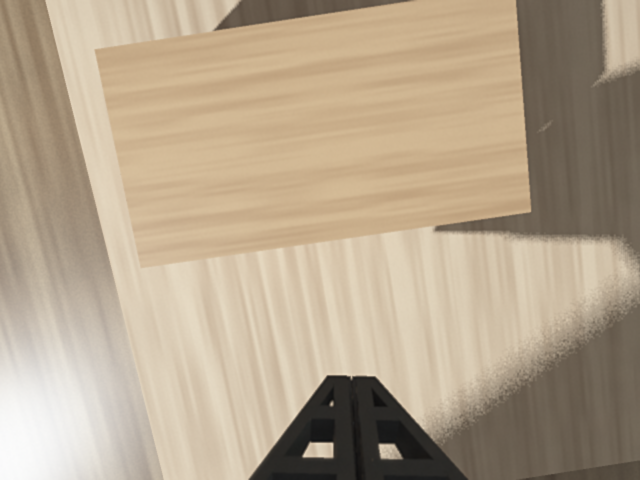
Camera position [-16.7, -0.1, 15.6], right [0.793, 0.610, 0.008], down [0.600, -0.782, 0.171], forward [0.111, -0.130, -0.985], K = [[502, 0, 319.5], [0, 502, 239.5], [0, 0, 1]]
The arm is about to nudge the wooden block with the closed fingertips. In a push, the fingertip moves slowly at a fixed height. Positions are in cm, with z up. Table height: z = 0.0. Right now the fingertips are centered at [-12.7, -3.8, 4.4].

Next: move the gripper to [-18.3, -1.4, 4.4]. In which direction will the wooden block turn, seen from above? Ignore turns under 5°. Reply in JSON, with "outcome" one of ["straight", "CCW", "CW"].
{"outcome": "CW"}

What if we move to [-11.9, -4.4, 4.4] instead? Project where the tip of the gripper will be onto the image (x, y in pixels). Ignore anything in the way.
[362, 421]

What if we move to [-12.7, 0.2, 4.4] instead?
[460, 249]

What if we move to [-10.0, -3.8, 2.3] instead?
[420, 402]

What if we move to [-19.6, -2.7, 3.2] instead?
[155, 163]
